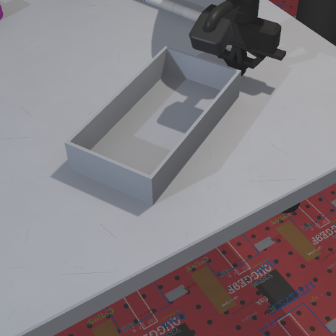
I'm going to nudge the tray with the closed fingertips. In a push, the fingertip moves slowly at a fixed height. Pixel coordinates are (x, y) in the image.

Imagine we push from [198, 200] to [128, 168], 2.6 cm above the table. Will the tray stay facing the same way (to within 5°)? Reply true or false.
false
